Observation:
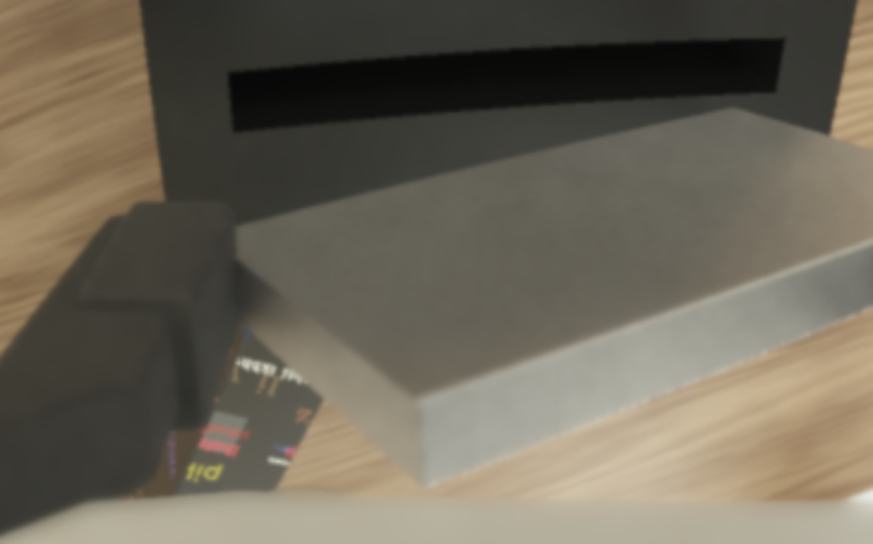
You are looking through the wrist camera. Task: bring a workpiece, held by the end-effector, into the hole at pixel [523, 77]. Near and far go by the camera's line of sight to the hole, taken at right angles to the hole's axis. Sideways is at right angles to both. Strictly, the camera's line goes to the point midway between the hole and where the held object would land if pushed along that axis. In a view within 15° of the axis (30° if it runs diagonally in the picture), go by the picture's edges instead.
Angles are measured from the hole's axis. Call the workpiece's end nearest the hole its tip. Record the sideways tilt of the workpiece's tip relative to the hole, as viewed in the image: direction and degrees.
Left, 23°

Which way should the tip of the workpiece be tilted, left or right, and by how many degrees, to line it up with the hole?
Right, 23 degrees

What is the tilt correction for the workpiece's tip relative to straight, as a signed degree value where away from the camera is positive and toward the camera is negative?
-3°

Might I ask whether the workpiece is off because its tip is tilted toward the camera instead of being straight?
No

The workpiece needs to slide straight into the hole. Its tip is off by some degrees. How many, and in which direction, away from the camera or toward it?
3 degrees, away from the camera.

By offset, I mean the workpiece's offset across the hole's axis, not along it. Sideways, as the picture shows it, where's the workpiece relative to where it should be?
Too far left

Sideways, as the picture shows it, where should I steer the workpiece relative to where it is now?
Further right

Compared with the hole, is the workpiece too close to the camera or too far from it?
Too far
